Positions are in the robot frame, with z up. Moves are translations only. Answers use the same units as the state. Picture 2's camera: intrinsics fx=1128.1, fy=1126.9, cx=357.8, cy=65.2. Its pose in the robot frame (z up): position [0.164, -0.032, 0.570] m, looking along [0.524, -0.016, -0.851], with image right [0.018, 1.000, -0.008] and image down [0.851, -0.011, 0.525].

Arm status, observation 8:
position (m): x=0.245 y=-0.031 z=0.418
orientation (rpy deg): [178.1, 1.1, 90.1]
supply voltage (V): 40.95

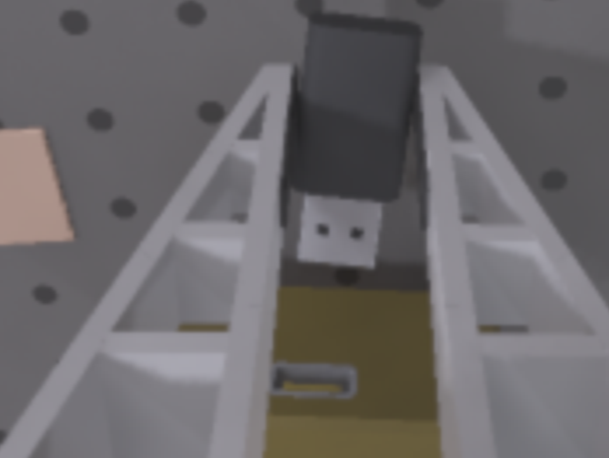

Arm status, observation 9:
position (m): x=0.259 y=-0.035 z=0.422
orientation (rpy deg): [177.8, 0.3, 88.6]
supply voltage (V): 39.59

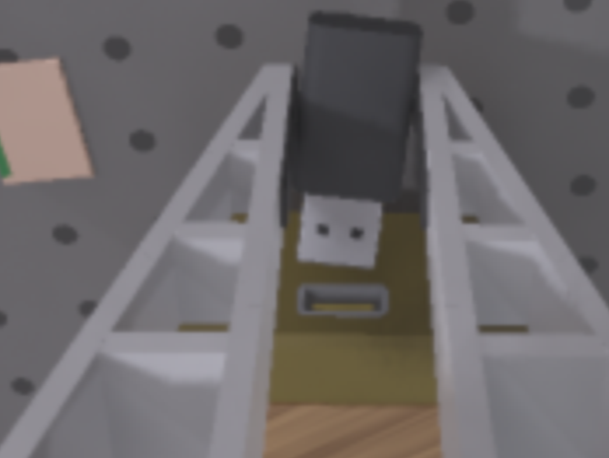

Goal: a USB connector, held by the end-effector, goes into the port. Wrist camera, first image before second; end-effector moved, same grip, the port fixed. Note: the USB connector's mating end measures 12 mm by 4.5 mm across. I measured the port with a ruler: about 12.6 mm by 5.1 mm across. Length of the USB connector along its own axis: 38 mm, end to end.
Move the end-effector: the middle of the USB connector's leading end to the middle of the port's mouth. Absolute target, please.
x=0.268 y=-0.034 z=0.422

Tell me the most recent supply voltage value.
39.59 V

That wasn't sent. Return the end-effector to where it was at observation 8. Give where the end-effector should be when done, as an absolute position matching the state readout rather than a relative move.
x=0.245 y=-0.031 z=0.418
